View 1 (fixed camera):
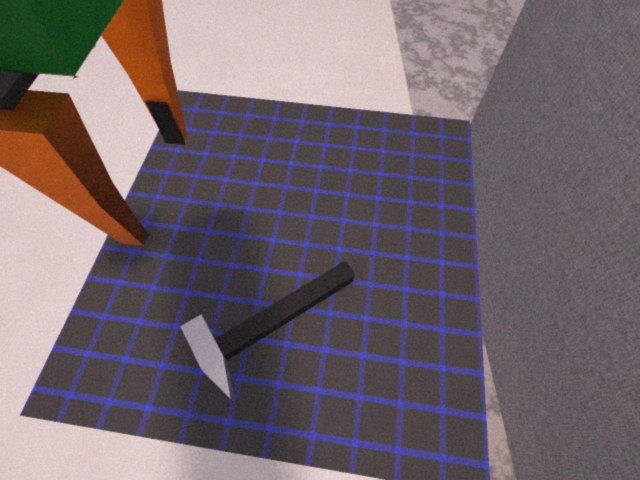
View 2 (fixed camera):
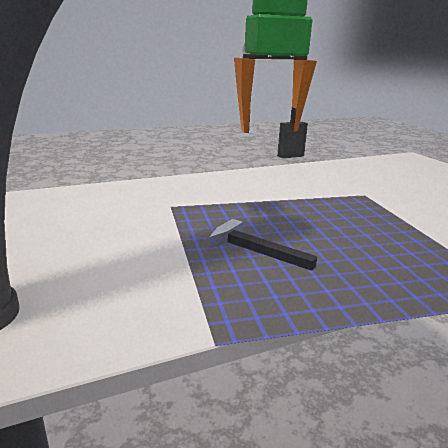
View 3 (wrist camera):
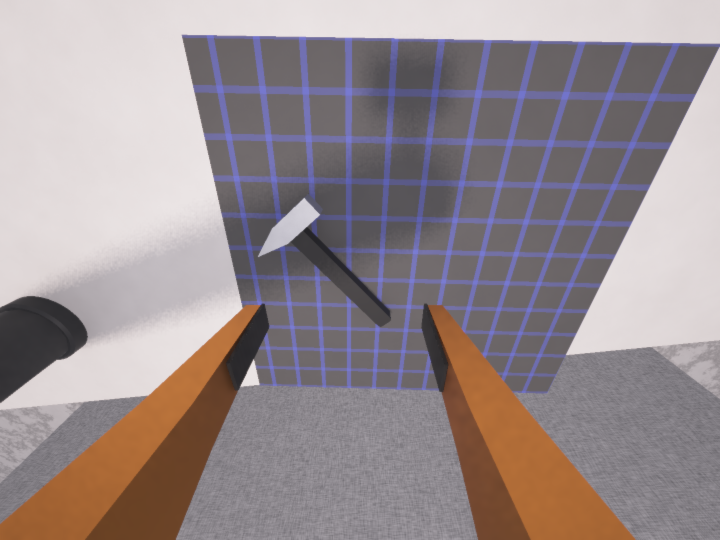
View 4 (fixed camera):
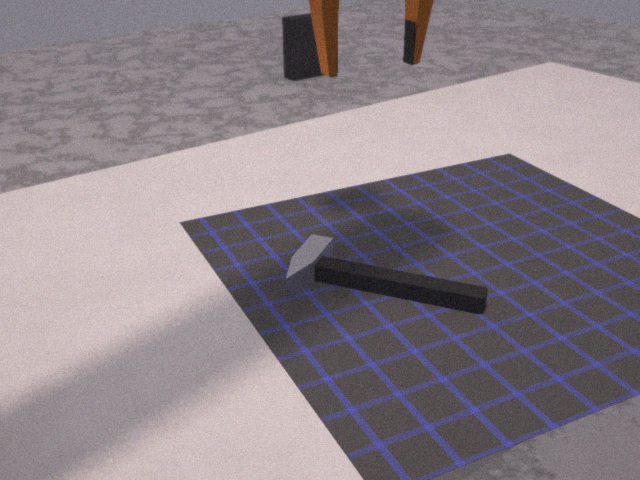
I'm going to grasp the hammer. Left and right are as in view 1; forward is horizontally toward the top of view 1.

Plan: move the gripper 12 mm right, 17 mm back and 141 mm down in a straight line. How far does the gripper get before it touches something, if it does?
All the way
